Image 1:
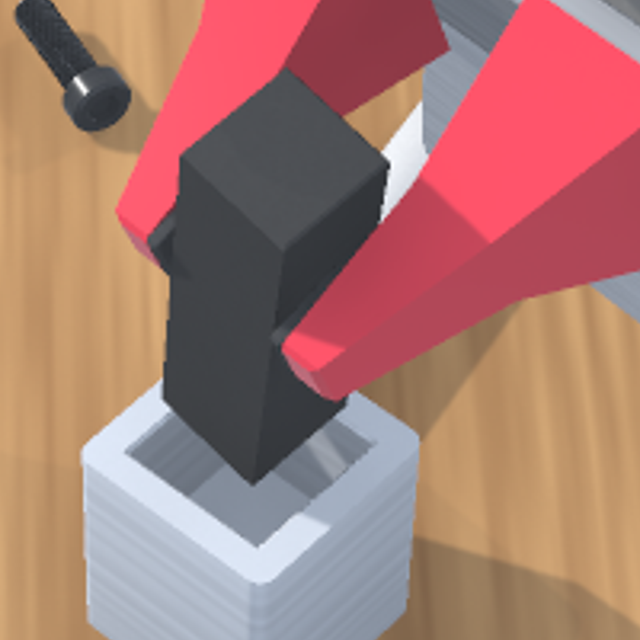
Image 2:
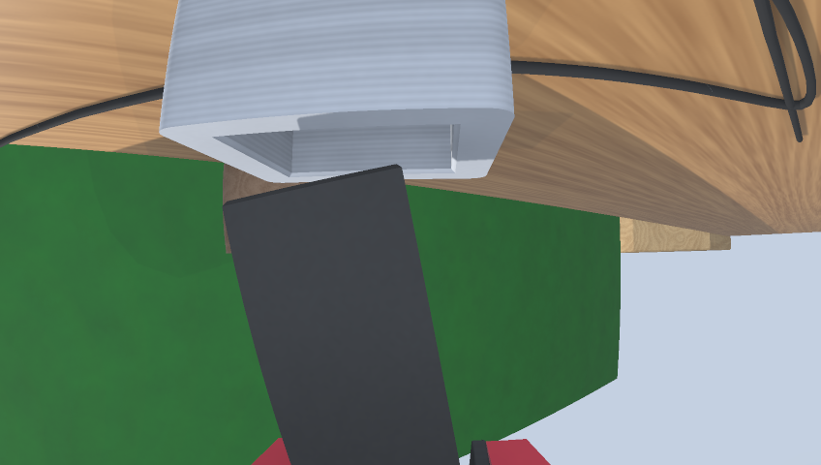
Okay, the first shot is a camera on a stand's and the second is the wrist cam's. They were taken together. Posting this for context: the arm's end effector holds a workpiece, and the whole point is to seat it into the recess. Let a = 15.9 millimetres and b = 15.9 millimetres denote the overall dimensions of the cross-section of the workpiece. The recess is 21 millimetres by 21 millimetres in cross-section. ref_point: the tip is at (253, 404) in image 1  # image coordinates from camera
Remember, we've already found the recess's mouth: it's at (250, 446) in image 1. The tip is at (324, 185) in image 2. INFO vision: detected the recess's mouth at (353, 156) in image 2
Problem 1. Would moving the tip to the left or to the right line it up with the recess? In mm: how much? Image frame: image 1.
left, 0.2 mm
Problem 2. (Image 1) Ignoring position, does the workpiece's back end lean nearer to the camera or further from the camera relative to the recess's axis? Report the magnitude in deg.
nearer, 13°
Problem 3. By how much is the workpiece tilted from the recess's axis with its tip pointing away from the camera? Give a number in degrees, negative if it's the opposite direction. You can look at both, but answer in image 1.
+13
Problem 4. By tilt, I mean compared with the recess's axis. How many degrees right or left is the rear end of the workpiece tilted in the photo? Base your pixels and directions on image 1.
3° right.
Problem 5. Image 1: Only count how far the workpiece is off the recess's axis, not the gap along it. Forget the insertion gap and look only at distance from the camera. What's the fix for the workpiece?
Move it toward the camera.
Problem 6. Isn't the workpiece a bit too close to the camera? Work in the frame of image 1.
No
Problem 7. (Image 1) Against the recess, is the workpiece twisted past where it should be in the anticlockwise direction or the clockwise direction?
clockwise
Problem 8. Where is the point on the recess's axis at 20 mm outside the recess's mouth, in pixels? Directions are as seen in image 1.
(253, 341)
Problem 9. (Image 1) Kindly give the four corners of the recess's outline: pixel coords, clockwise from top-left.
(128, 451), (243, 352), (373, 442), (258, 545)
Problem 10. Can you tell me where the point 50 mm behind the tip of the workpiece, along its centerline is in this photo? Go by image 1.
(279, 204)
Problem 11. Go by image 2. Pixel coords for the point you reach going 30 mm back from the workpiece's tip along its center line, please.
(385, 453)
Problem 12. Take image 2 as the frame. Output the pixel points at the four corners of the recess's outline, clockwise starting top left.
(218, 137), (454, 125), (451, 172), (291, 176)
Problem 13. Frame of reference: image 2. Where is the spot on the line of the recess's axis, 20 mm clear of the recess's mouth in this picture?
(353, 345)
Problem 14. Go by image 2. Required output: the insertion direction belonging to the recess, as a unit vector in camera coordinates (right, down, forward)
[0.00, -1.00, 0.05]
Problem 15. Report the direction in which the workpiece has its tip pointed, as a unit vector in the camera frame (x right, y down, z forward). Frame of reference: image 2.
[-0.20, -0.98, -0.07]
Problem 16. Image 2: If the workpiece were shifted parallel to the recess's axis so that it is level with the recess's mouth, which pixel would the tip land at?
(324, 150)
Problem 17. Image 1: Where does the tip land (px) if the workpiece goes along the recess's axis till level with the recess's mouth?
(253, 422)
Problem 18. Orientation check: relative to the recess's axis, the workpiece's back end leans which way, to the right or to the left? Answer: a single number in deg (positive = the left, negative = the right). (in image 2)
-12
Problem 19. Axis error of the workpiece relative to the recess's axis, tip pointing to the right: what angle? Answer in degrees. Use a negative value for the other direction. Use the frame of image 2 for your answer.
-12
